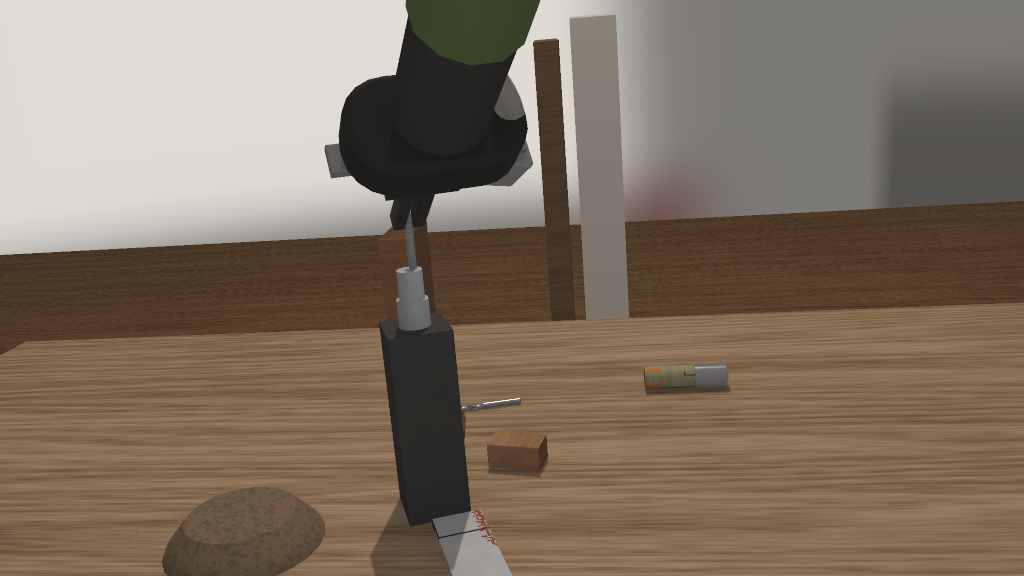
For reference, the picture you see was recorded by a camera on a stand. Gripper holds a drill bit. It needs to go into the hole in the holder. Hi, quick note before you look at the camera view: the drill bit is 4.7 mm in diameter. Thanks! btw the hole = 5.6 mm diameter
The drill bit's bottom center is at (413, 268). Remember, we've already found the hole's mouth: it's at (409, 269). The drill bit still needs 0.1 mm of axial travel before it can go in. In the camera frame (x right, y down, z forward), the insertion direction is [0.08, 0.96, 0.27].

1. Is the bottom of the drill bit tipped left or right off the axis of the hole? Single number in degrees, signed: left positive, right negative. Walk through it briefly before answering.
Bottom at (413, 268)
20 mm back along its center line: (409, 235)
If it were straight, that would be at (409, 235)
The difference has a component of 0.0 px right
At about 1.71 px/mm, that's 0.0 / 1.71 = 0.0 mm
Its back end leans asin(0.0 / 20) = 0° that way
=> 0
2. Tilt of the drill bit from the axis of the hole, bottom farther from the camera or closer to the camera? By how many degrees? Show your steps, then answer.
If it were straight, the drill bit would be seen about 76° from end-on
It's seen about 76° from end-on
Its back end leans 76 - 76 = 0°
=> 0 deg
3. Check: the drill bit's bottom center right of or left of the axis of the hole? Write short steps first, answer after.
Bottom at (413, 268), hole at (409, 269)
Gap along the axis ≈ 0.1 mm
Pushed straight in, it lands at (413, 268)
Its miss has a component of 4.2 px right
Scale that way ≈ 1.7 px/mm
Offset = 4.2 / 1.7 = 2.5 mm
=> Right
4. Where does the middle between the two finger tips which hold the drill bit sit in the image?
(407, 221)
